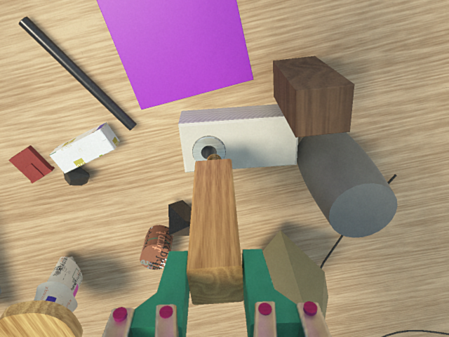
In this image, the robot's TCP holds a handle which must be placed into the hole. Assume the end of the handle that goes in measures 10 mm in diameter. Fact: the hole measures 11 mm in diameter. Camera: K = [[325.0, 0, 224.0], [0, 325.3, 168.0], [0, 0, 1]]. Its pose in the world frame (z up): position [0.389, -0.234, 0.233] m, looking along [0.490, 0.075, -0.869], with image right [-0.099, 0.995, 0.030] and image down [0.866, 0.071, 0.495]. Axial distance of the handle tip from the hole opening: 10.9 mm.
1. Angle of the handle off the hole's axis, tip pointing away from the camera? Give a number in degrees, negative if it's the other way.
-1

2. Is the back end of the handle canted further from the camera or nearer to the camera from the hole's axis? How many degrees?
Further, 1°

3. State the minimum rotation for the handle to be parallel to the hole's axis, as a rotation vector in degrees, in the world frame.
[0, -1, 0]

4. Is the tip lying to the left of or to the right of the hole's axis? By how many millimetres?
Right, 3.7 mm

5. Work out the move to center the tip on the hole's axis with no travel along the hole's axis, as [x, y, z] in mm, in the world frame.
[0.3, -3.7, 0.0]

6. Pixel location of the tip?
[214, 160]

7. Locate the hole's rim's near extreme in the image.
[209, 145]

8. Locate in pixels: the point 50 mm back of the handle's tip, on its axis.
[215, 205]

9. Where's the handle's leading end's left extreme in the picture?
[207, 160]

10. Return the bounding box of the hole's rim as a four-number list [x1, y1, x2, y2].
[201, 145, 216, 159]

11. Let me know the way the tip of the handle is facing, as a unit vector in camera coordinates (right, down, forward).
[-0.03, -0.51, 0.86]

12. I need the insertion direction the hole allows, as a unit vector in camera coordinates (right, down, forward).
[-0.03, -0.49, 0.87]

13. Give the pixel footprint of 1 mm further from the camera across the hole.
1.3

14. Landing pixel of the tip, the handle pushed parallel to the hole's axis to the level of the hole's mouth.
[214, 152]
